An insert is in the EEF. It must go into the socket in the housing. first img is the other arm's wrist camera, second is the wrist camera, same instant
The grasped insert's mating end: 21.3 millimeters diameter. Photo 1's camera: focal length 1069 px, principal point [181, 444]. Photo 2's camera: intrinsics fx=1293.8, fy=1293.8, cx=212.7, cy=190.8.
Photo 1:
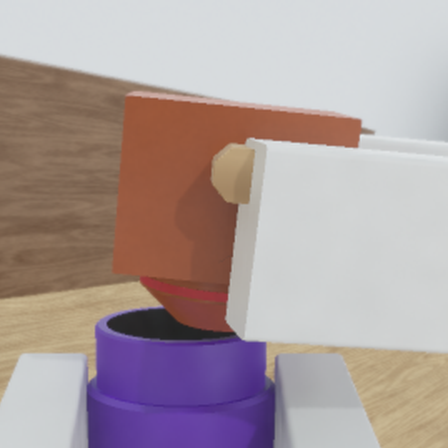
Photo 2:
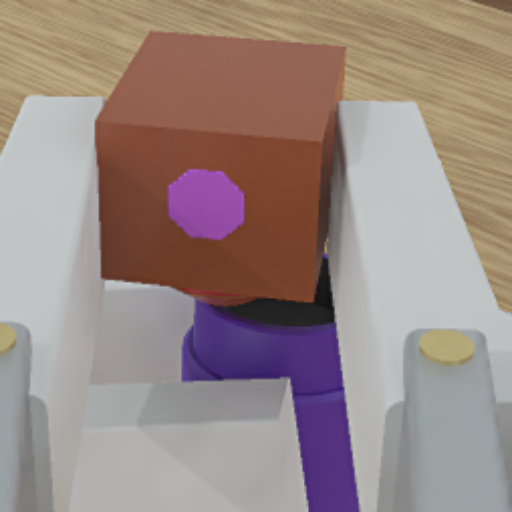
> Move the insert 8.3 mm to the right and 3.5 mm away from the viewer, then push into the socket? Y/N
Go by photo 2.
No. Swing the insert's back end 6° away from the viewer, pivoting on its leading end. Then make that move, and push it straight in.

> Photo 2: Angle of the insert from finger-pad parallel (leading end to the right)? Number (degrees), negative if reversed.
0
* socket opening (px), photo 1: [181, 322]
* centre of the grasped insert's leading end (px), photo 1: [214, 322]
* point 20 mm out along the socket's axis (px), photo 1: [181, 180]
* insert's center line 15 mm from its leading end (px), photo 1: [227, 210]
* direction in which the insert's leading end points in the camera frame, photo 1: [-0.10, 0.94, 0.33]
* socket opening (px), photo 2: [288, 286]
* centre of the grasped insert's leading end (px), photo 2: [224, 283]
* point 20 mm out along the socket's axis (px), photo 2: [297, 145]
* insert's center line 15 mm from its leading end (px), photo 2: [226, 181]
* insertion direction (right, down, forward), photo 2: [-0.03, 0.92, 0.39]
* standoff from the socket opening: 1.9 mm
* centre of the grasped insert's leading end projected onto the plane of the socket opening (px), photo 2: [224, 296]
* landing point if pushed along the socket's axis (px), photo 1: [214, 335]

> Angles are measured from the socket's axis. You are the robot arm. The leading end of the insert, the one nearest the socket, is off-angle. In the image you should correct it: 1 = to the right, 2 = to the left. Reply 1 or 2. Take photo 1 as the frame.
1
